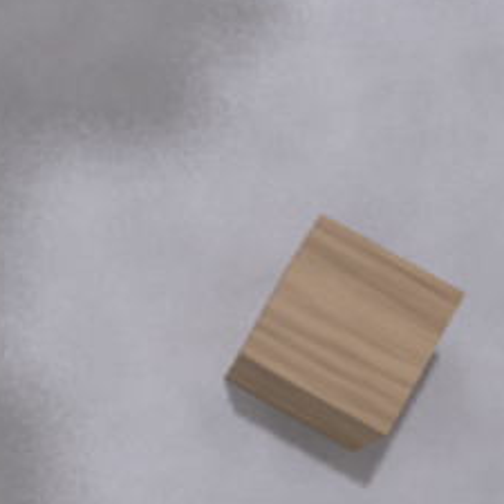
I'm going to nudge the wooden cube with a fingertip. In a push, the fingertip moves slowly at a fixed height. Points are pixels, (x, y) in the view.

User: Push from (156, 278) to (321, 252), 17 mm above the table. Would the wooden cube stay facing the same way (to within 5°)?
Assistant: No
